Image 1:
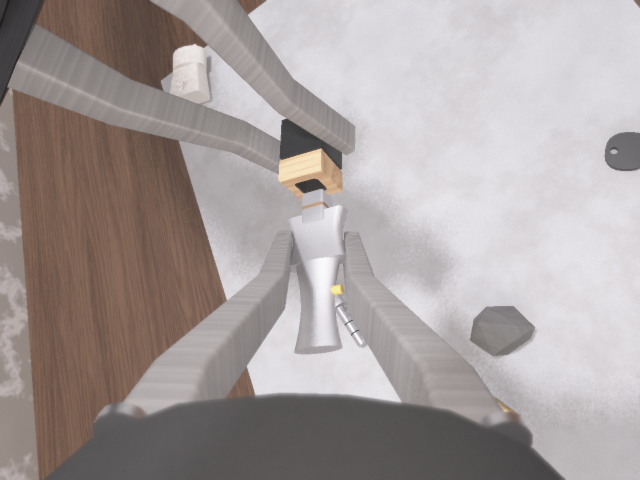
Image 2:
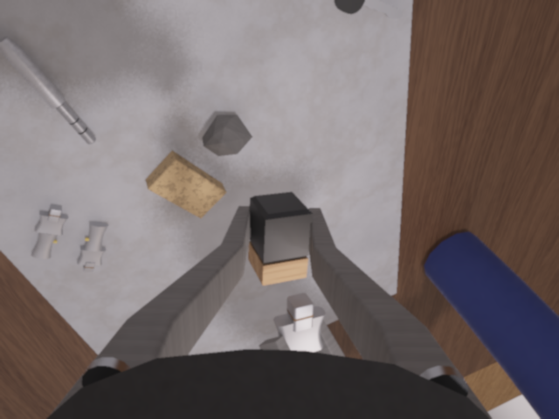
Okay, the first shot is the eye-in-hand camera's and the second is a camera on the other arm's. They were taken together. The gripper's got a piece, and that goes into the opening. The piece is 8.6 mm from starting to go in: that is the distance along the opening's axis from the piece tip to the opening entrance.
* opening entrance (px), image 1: [311, 187]
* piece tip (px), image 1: [317, 197]
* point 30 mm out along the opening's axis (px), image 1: [309, 279]
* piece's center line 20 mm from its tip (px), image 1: [317, 261]
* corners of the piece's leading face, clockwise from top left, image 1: [300, 194], [322, 187], [333, 199], [312, 205]
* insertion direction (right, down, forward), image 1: [0.01, -0.91, 0.41]
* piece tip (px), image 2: [300, 300]
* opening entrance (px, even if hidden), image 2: [276, 269]
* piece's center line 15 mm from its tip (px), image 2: [299, 336]
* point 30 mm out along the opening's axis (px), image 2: [271, 339]
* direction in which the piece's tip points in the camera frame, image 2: [0.01, -0.90, -0.43]
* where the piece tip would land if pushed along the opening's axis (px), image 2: [302, 278]
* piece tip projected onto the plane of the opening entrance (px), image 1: [317, 171]
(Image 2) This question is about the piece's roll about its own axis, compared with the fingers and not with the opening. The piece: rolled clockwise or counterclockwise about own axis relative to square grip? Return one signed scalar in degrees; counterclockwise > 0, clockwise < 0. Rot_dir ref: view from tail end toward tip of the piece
28
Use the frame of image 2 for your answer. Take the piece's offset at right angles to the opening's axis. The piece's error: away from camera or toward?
Toward the camera.
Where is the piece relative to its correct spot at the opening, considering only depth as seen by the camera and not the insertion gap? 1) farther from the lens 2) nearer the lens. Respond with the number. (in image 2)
2
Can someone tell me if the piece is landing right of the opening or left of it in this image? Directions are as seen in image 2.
It's landing right of it.
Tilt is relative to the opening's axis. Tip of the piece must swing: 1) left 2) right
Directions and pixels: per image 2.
2
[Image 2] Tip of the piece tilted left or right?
Left
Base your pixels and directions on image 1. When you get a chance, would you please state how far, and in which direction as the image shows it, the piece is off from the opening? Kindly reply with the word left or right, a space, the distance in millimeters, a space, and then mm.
right 1.9 mm
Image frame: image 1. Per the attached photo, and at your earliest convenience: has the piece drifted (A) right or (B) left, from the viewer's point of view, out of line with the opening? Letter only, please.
A
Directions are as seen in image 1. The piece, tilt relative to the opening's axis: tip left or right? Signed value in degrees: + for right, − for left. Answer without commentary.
-1
